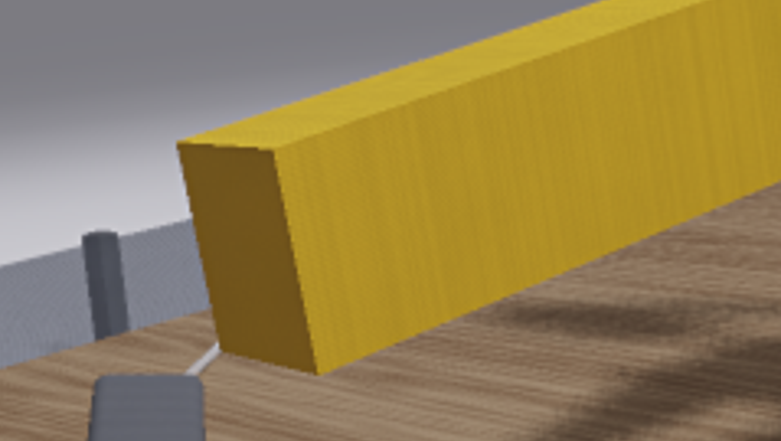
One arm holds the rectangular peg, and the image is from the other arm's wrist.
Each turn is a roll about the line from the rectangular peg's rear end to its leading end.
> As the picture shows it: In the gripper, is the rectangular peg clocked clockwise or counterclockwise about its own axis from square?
Clockwise
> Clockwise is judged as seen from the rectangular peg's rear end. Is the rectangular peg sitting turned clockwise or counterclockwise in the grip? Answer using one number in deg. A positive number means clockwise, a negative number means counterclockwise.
-7
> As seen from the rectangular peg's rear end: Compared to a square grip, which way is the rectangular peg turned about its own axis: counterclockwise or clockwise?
Counterclockwise
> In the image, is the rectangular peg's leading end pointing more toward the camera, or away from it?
Toward
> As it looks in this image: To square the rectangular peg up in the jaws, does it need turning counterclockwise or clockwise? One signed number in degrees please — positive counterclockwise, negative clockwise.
7
